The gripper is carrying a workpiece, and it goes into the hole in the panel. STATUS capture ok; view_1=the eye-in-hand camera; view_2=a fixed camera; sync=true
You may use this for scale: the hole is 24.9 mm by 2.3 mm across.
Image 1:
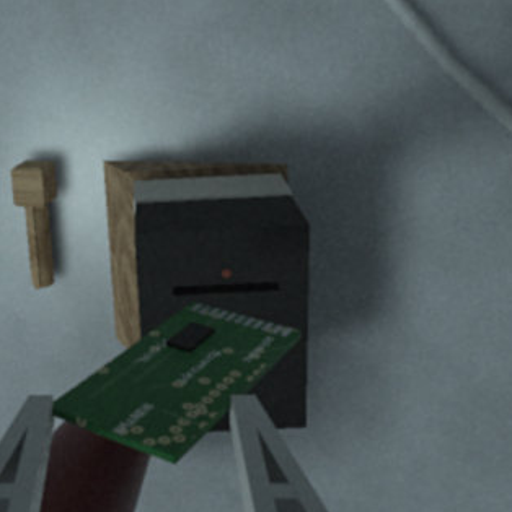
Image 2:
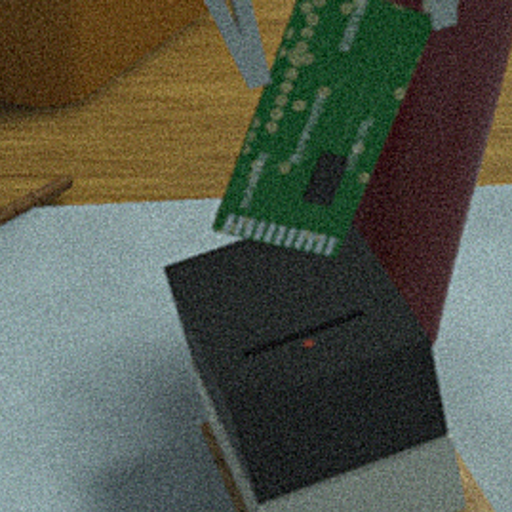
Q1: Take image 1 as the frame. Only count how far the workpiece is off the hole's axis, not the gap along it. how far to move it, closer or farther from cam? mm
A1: farther, 3.0 mm

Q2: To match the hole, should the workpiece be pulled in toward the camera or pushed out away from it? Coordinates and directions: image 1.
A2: Pushed out
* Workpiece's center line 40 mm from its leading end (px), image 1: (134, 411)
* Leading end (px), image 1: (245, 319)
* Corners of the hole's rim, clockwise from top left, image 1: (172, 286), (280, 281), (280, 290), (173, 295)
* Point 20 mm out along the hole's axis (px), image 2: (280, 248)
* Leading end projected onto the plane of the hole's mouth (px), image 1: (232, 274)
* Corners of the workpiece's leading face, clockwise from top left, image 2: (211, 227), (333, 254), (335, 258), (213, 231)
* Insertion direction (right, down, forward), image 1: [0.00, -0.33, 0.94]
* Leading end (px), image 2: (274, 243)
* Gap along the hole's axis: 23.8 mm
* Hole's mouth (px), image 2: (302, 334)
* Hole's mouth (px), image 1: (226, 288)
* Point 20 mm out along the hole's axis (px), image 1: (236, 326)
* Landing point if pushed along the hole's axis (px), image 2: (301, 346)

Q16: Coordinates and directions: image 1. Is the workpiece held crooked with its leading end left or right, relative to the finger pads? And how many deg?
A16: Right, 34°

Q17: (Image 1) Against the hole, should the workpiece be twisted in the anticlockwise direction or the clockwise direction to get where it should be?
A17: anticlockwise

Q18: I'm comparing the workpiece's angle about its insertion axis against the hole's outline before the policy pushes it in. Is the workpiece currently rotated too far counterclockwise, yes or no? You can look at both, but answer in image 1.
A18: No.

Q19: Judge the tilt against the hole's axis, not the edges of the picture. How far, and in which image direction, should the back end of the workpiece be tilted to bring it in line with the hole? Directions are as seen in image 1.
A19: 32° to the right

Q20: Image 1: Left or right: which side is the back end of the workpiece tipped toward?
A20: Left
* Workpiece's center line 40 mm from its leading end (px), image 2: (355, 39)
